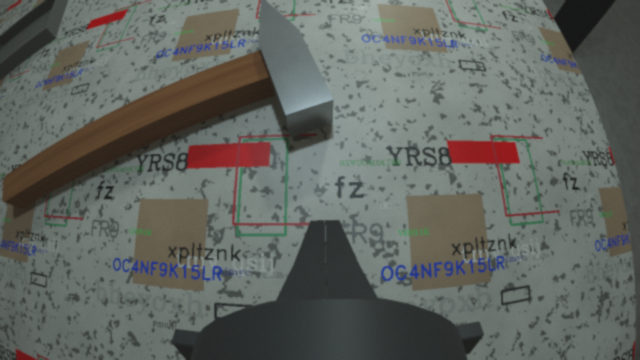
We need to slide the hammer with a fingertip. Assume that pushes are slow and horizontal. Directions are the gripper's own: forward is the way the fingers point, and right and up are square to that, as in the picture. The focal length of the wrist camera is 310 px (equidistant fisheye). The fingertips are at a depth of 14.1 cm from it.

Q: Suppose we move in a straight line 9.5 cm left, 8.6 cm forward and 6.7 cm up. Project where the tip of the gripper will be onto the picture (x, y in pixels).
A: (175, 57)

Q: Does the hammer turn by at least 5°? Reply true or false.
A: true

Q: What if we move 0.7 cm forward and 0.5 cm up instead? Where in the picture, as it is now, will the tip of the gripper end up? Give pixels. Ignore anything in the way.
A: (324, 206)
